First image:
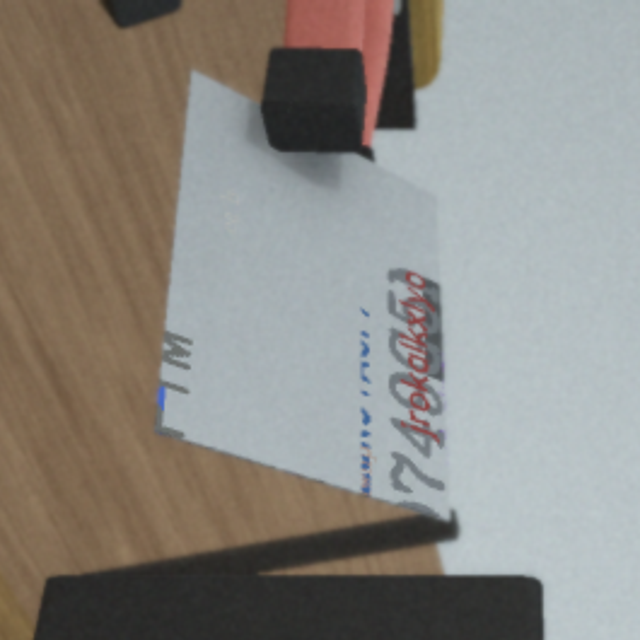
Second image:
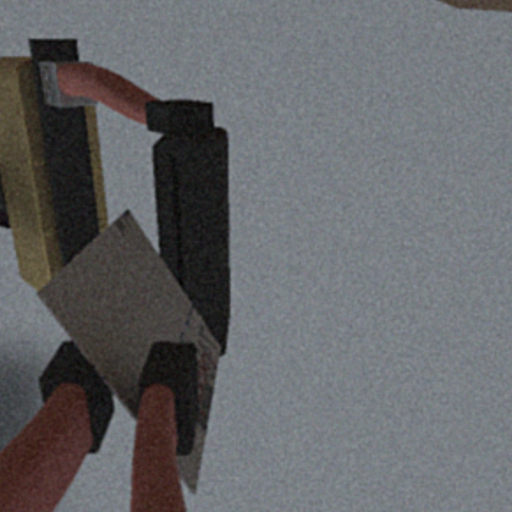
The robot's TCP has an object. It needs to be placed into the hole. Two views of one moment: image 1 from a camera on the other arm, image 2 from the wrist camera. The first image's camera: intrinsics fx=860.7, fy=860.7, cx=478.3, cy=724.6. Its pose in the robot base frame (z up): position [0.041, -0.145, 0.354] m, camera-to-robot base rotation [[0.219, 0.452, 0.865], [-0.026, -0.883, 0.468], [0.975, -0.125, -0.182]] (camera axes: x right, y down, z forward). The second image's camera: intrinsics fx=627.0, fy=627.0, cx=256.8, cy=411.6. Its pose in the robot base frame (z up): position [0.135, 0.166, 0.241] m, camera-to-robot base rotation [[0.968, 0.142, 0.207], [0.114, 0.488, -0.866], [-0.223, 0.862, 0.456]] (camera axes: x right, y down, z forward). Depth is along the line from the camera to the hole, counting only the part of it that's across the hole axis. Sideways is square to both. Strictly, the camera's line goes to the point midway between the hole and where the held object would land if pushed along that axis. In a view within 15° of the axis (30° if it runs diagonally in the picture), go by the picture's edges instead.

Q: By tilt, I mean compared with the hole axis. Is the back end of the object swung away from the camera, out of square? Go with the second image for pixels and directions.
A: No

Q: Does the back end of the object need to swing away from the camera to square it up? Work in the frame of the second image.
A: Yes

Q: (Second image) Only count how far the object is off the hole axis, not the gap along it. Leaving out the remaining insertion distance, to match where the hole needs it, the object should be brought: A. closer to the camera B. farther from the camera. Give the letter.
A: A

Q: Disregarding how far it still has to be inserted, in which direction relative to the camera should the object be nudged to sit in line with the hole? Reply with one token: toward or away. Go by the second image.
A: toward

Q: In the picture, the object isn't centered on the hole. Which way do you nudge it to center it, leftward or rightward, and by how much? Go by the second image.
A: Leftward, 4.3 mm

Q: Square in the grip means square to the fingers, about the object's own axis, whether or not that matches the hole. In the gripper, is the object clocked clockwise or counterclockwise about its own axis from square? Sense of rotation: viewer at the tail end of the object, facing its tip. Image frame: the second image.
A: Counterclockwise

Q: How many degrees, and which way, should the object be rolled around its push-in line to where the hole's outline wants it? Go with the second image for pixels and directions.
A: 31.4° clockwise.

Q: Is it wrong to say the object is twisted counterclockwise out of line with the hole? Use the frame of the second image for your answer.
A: No

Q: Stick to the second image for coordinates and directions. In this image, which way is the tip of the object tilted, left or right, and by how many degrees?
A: Right, 1.5 degrees

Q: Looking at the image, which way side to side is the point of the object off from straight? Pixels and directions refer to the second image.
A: Right
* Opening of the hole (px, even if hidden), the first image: x=258, y=598
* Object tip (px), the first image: x=315, y=480
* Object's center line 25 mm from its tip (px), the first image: x=317, y=367
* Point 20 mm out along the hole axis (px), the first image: x=269, y=495
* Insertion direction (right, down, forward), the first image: [0.00, 0.93, -0.36]
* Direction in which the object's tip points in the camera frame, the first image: [0.05, 0.94, -0.35]
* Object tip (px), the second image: x=176, y=282
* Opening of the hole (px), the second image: x=178, y=239
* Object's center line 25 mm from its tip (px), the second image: x=165, y=307
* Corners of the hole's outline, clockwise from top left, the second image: x=171, y=158, x=177, y=158, x=185, y=311, x=180, y=311
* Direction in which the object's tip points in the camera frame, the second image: [0.02, -0.47, 0.88]
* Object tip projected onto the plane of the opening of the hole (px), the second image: x=184, y=260
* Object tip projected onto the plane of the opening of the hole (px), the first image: x=305, y=603

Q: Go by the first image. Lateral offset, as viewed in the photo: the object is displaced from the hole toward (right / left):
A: Right
